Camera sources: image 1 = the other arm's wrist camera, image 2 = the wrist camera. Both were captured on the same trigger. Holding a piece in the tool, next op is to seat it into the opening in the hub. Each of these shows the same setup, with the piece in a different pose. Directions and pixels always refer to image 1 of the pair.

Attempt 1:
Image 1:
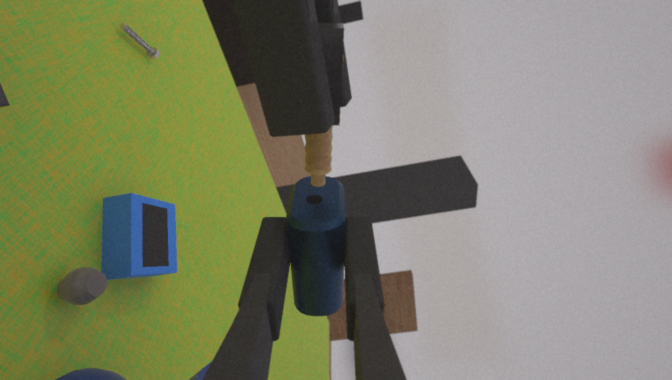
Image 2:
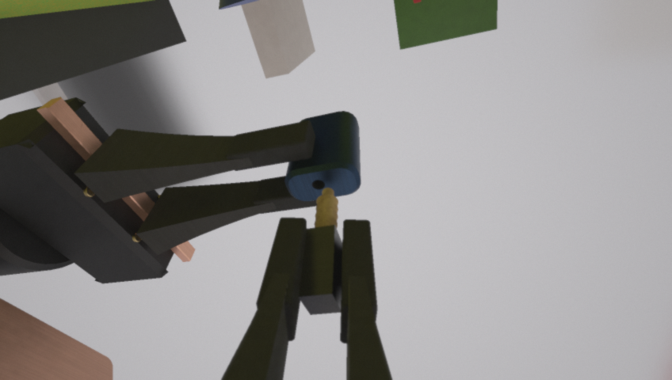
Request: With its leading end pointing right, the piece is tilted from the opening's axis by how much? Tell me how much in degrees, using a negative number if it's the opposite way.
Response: -2.0

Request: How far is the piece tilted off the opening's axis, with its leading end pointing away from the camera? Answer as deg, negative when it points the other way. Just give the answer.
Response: 0.4

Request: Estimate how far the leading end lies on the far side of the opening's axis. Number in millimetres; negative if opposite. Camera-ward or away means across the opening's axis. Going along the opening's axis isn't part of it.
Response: 4

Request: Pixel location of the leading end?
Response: (318, 183)

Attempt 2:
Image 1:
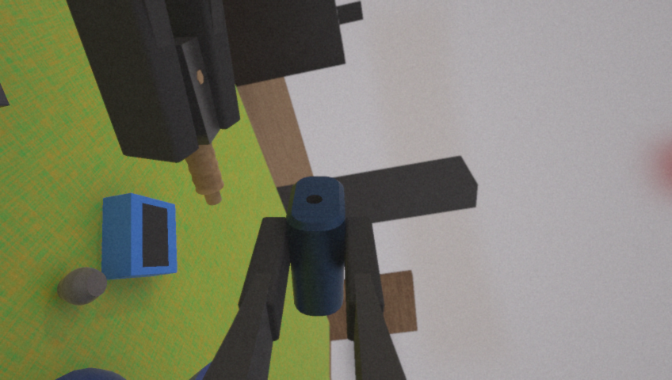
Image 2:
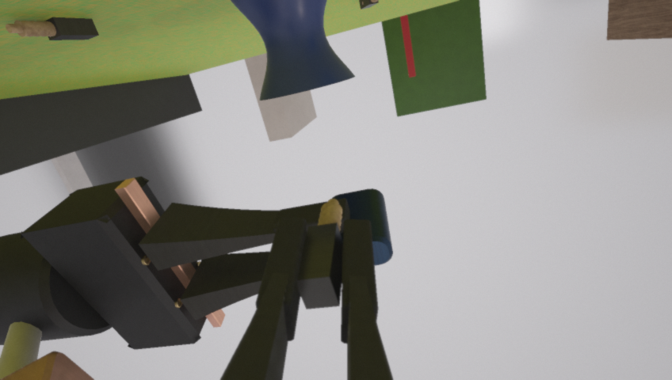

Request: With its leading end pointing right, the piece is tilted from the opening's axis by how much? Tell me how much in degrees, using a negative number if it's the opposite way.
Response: 3.3

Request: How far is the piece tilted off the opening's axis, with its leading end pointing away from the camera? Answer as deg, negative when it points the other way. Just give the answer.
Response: 1.8

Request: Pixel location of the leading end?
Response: (214, 201)
